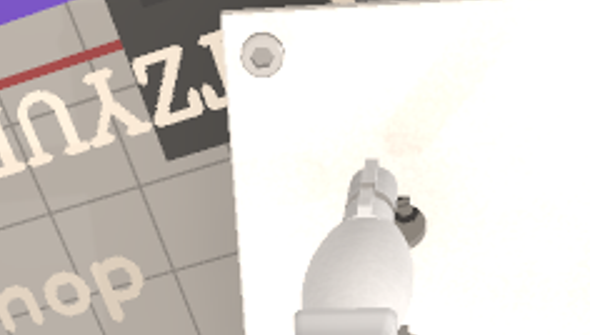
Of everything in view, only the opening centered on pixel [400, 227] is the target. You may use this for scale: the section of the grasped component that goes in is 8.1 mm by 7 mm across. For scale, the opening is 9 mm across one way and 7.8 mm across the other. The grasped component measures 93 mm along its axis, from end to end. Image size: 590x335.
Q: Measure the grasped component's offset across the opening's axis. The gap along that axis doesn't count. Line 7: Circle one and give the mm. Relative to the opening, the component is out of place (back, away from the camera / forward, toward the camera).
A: Forward, toward the camera, 8.7 mm
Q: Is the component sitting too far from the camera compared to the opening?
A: No
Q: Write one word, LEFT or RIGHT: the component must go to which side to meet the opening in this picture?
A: RIGHT
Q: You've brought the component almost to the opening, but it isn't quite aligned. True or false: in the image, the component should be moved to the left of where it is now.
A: False
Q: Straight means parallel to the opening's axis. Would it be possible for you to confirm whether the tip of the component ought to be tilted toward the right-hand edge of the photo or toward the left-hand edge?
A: It ought to be tilted toward the left-hand edge.
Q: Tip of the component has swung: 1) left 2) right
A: 2
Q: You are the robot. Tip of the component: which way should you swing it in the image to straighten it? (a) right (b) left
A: b
